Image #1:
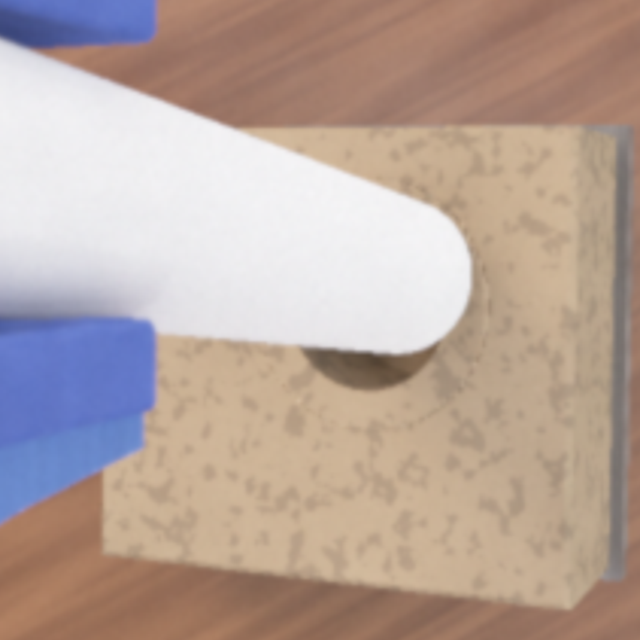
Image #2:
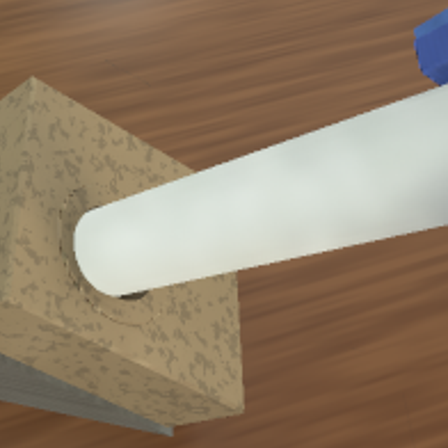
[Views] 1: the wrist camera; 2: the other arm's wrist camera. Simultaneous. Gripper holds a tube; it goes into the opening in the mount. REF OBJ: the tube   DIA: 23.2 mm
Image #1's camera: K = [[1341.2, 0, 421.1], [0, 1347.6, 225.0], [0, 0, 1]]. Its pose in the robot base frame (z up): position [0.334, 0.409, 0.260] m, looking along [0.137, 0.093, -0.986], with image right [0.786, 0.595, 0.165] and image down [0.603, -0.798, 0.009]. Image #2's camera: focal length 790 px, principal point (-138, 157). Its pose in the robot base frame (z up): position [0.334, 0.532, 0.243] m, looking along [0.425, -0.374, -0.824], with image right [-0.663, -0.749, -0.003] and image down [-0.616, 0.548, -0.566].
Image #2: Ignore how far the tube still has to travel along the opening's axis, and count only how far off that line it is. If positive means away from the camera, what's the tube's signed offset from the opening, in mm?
-8.5 mm
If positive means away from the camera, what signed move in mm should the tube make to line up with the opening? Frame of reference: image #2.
+8.5 mm
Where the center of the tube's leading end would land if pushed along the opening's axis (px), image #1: (408, 275)
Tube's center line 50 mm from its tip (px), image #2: (279, 202)
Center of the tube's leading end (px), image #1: (398, 276)
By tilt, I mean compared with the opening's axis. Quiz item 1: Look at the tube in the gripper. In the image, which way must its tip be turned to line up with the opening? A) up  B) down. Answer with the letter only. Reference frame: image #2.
B
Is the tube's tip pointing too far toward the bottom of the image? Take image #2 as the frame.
No
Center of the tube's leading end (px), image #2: (108, 251)
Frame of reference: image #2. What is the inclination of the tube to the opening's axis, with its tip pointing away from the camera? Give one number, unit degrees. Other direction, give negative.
4
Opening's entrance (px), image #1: (365, 304)
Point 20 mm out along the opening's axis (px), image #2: (175, 226)
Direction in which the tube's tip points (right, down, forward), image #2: [-0.46, 0.30, 0.84]
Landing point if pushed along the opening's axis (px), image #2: (96, 256)
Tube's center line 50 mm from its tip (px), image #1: (245, 240)
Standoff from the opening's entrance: 4.3 mm
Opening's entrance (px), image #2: (117, 251)
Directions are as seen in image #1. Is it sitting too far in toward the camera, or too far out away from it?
Too far in toward the camera
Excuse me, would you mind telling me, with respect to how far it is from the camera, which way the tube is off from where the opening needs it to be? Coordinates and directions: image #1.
Too near the camera
